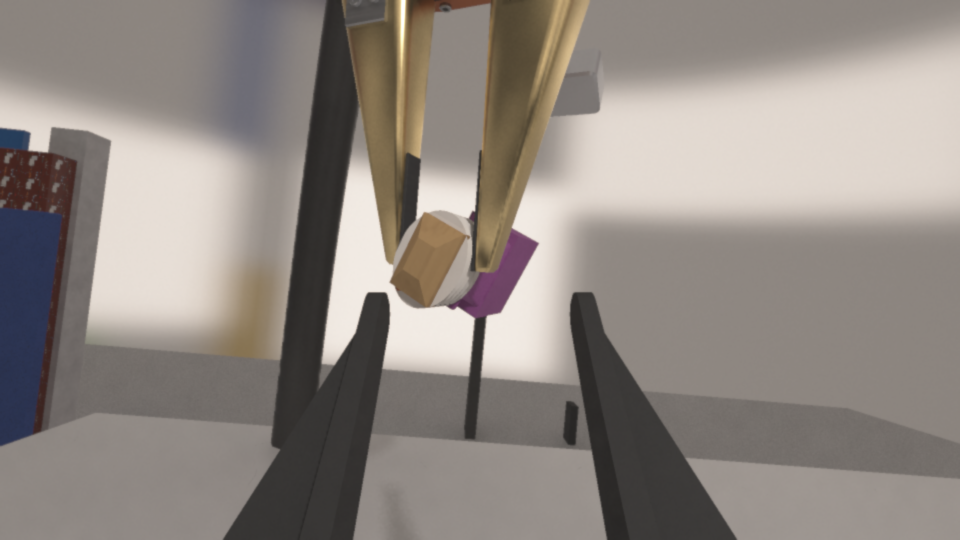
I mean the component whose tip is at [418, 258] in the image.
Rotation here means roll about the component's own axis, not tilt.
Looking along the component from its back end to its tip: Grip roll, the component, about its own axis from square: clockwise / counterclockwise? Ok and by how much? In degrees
25° counterclockwise
